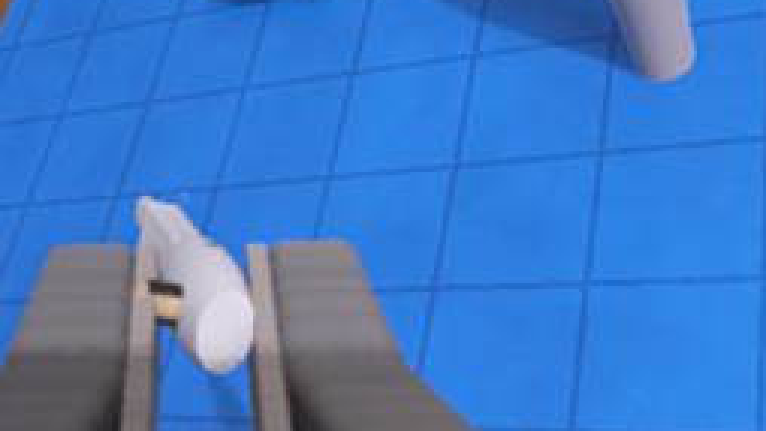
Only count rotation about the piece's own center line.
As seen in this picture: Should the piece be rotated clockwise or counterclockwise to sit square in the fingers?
Counterclockwise
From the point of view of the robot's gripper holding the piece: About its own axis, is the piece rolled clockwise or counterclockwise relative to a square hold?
Clockwise
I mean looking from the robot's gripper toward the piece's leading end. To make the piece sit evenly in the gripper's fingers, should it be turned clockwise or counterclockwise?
Counterclockwise
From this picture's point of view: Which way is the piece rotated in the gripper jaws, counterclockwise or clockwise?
Clockwise
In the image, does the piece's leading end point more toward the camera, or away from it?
Away
